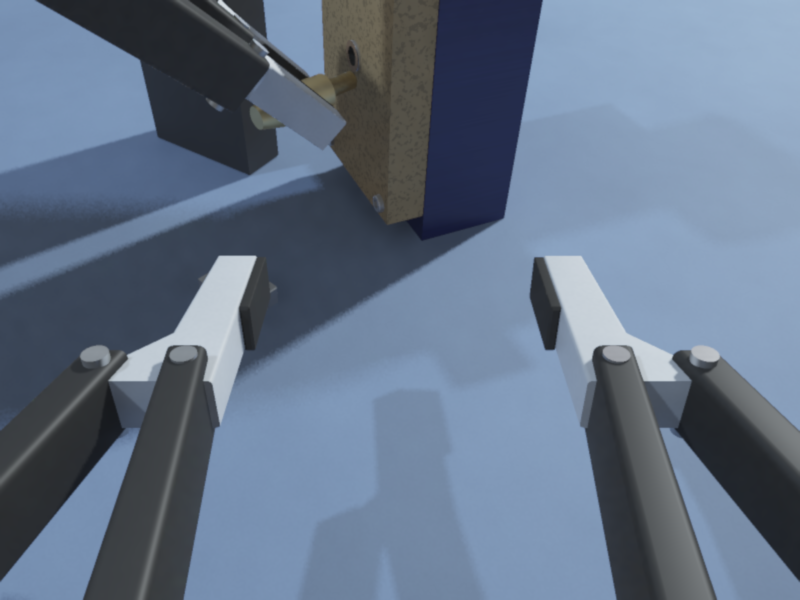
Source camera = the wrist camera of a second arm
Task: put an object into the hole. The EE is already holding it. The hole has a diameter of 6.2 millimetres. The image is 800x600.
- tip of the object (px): (353, 79)
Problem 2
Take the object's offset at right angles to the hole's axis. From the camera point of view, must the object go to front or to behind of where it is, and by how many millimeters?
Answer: To behind, 9 mm
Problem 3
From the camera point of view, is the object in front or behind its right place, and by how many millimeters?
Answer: In front, 9 mm
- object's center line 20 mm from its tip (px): (300, 100)
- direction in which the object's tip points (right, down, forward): [0.74, -0.47, 0.48]
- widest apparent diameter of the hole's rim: 20 px
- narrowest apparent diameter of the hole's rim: 7 px
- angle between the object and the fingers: 50 deg
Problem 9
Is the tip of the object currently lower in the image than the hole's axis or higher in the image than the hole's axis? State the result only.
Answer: lower
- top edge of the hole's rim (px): (350, 45)
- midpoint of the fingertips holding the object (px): (313, 108)
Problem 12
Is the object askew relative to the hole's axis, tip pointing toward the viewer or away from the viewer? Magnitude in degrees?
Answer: away, 14 deg
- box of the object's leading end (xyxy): [349, 72, 357, 85]
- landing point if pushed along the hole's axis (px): (366, 76)
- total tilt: 17 deg
